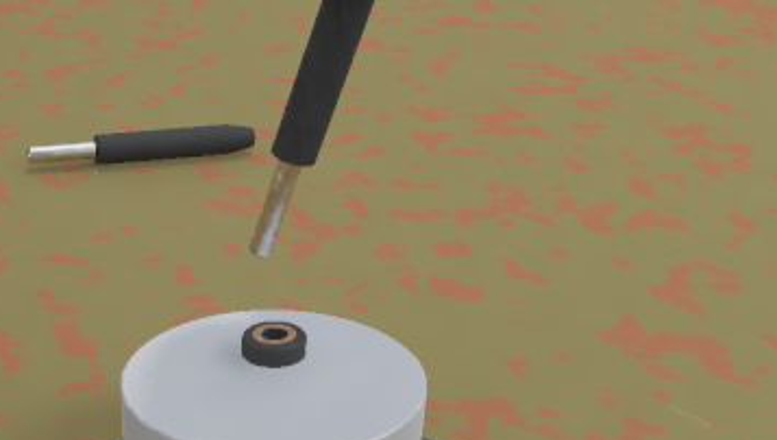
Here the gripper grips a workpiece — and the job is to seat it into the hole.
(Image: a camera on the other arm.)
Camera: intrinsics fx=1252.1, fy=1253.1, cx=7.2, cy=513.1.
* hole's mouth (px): (274,334)
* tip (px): (258,253)
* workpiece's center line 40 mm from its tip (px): (340,21)
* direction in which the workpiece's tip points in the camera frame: [-0.19, 0.76, 0.63]
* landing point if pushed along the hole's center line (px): (257,304)
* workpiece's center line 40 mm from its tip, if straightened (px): (264,12)
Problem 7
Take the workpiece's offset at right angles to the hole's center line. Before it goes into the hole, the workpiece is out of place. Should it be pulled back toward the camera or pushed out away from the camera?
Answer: Pulled back
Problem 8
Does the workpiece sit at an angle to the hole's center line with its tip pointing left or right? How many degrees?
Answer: left, 17°
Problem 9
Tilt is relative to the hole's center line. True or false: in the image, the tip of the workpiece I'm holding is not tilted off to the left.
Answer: False
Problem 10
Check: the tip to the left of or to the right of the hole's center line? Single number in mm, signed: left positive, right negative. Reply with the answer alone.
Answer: 3.0
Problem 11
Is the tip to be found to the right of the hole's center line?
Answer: no
